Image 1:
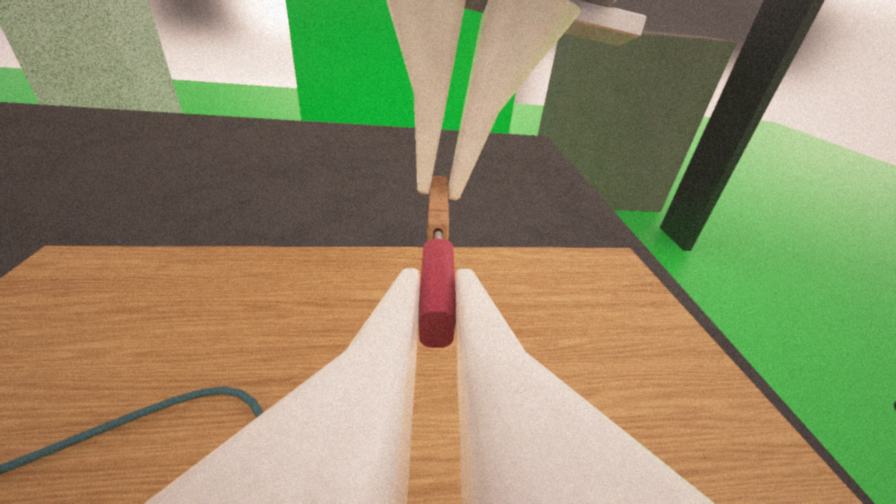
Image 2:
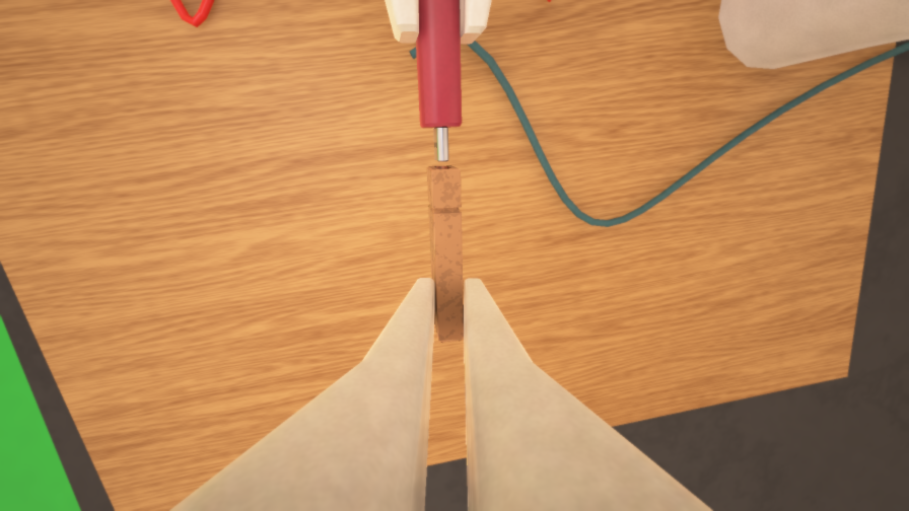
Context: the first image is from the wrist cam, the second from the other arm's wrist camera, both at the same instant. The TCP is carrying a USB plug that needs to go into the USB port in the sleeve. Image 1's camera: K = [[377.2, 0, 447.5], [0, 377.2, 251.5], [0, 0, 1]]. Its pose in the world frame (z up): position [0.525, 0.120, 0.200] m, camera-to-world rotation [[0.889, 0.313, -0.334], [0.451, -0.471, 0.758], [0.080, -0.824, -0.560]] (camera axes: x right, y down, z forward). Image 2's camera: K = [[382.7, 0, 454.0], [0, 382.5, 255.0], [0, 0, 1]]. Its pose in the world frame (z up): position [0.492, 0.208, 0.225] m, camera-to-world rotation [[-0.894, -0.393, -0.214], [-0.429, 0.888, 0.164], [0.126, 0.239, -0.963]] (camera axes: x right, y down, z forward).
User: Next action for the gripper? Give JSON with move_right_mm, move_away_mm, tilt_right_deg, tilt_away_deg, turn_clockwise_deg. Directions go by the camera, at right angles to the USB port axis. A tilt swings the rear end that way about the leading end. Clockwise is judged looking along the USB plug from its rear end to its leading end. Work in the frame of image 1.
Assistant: {"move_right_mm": -0.2, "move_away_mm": 0.1, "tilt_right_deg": 0, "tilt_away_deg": 0, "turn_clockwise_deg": 0}
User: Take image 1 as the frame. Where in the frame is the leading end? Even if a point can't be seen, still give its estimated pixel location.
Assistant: (438, 243)
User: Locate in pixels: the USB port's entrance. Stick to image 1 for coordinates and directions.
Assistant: (437, 241)
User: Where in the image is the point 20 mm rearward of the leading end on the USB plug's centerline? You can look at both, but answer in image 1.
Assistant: (437, 283)
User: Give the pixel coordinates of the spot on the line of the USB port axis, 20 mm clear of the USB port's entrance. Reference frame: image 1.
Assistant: (436, 280)
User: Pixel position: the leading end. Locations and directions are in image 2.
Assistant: (441, 160)
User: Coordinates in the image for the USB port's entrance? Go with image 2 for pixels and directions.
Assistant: (442, 167)
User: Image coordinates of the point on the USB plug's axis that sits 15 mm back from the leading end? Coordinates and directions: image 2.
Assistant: (439, 86)
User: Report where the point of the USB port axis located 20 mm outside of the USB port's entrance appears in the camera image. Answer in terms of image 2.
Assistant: (439, 67)
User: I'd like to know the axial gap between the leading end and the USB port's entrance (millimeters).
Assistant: 1.4
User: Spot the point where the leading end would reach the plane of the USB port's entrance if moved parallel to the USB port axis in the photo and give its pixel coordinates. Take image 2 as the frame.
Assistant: (441, 167)
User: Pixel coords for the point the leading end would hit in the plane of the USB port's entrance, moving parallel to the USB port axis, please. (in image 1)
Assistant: (438, 240)
